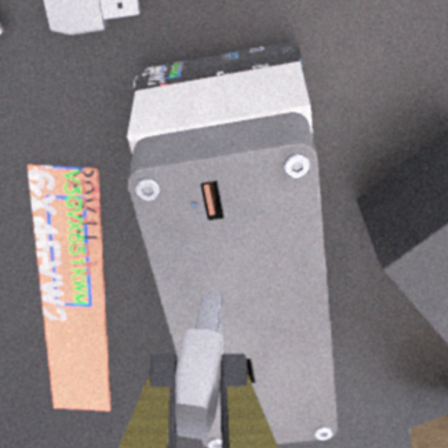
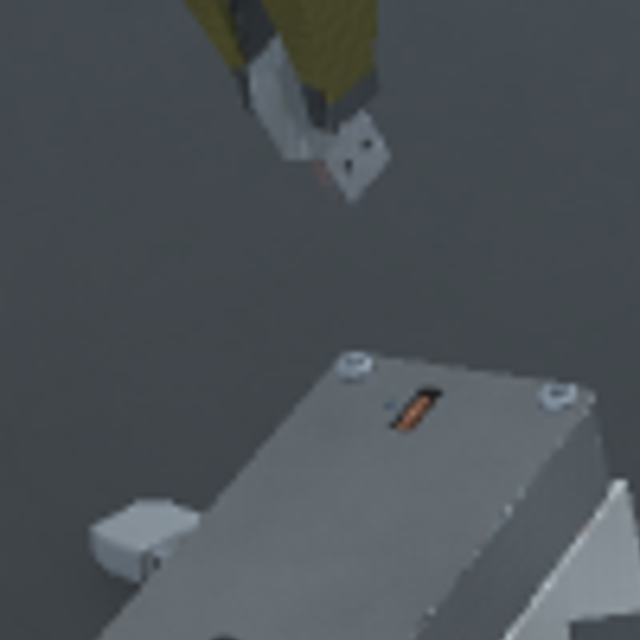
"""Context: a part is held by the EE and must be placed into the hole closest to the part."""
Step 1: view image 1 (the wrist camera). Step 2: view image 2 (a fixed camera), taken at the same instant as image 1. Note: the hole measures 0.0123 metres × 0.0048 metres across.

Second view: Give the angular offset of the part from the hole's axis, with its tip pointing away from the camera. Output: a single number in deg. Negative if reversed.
2
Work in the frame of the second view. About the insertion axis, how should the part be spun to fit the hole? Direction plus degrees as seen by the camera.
CCW 11°
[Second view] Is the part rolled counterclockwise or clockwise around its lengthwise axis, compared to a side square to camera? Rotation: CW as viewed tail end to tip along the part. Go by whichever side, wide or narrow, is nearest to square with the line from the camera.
Counterclockwise
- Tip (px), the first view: (212, 309)
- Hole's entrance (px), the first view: (212, 201)
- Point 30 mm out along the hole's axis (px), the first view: (212, 267)
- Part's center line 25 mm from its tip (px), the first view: (194, 403)
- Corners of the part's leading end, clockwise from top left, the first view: (202, 291), (222, 293), (222, 326), (203, 323)
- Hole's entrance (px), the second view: (416, 409)
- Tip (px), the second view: (362, 180)
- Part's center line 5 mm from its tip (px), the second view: (349, 158)
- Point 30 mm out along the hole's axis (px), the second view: (381, 261)
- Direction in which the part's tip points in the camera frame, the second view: [0.43, 0.80, 0.43]
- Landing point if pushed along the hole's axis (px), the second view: (416, 409)
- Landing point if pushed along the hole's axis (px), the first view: (212, 201)
